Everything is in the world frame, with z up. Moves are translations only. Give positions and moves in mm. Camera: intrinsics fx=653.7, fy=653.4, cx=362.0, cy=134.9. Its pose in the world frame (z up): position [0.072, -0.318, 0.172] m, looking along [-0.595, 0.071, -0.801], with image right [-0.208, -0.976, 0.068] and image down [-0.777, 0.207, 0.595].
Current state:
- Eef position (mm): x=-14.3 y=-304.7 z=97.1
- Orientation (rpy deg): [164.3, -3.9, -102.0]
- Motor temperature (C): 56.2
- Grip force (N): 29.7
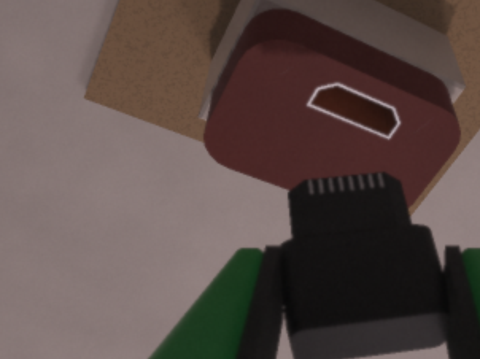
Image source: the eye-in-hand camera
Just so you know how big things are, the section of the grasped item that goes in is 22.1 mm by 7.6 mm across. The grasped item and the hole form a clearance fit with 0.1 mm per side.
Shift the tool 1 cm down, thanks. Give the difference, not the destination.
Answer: x=0.0 y=0.0 z=-10.0
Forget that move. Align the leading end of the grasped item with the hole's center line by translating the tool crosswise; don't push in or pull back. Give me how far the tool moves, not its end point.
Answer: x=-8.0 y=-3.3 z=0.0
